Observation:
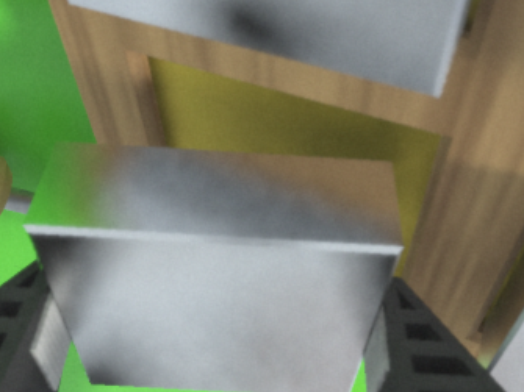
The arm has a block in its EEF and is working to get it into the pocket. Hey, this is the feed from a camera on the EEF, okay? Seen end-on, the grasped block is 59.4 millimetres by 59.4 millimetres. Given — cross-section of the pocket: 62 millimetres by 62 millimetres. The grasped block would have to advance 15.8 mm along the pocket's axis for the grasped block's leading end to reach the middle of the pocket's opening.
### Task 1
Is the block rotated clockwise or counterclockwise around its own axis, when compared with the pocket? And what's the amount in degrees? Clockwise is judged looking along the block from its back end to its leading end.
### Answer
3 deg clockwise
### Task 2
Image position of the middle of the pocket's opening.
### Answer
[277, 198]
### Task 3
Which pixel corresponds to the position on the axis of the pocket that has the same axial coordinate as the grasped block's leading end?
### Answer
[249, 252]
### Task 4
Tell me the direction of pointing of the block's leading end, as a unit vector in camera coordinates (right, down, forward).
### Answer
[0.03, -0.73, 0.69]
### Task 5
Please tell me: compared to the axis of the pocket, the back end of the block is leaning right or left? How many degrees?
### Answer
19 deg right
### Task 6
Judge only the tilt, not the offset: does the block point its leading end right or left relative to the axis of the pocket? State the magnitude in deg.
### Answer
19 deg left
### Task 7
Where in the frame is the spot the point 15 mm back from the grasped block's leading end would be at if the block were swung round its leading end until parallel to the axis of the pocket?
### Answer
[193, 303]
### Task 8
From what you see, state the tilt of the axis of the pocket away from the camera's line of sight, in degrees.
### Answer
56
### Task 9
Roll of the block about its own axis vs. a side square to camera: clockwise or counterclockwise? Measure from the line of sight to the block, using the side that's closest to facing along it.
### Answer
Counterclockwise
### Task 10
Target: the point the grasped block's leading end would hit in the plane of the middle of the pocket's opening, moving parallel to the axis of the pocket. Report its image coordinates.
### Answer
[256, 190]
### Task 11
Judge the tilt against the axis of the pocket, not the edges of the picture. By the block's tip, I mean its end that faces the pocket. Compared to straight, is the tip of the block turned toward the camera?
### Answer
No
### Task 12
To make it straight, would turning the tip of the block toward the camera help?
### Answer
Yes
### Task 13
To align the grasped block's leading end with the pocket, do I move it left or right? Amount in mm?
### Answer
5.2 mm right
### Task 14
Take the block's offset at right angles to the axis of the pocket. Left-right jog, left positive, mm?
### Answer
-5.2 mm
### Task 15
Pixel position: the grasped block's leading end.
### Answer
[226, 244]
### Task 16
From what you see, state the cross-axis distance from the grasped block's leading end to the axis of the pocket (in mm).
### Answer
5.4
